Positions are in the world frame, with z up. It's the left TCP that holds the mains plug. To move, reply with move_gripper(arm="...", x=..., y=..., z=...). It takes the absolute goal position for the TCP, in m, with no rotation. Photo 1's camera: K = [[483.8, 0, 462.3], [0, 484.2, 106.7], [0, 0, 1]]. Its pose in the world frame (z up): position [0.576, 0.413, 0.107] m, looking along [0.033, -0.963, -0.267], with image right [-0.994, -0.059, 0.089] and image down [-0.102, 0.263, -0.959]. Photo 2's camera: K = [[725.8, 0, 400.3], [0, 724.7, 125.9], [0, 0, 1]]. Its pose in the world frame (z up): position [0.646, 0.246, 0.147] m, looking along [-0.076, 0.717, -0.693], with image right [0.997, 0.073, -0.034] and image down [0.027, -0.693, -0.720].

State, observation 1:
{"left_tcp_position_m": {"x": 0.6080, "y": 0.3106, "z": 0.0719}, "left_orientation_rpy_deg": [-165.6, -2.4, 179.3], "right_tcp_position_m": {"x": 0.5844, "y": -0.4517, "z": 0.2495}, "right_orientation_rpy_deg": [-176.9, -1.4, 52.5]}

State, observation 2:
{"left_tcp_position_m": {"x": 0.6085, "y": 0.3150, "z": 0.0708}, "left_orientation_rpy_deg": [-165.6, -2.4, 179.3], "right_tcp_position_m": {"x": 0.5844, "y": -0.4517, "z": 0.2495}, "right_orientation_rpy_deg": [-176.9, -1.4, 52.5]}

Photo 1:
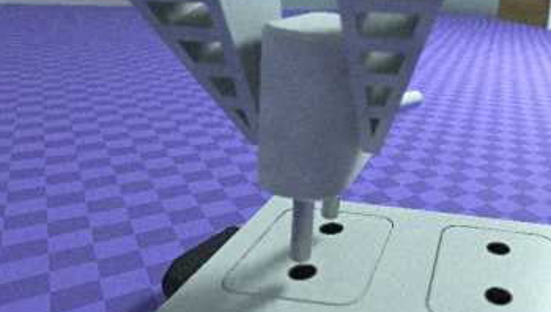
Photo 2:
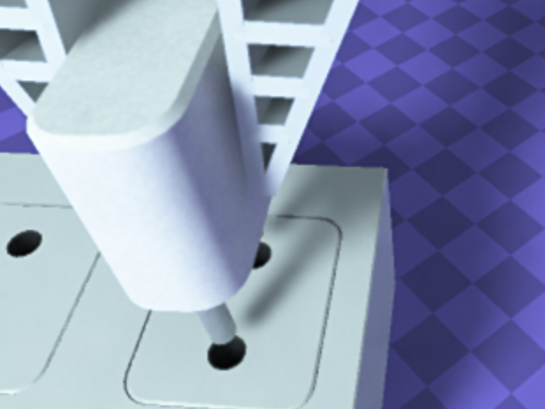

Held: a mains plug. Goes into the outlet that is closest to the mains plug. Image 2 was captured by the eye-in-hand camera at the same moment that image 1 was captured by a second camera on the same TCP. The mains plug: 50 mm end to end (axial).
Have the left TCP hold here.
move_gripper(arm="left", x=0.6085, y=0.3150, z=0.0708)
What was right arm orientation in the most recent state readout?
[-176.9, -1.4, 52.5]
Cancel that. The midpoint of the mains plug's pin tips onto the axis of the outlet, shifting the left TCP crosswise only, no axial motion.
move_gripper(arm="left", x=0.6084, y=0.3140, z=0.0708)
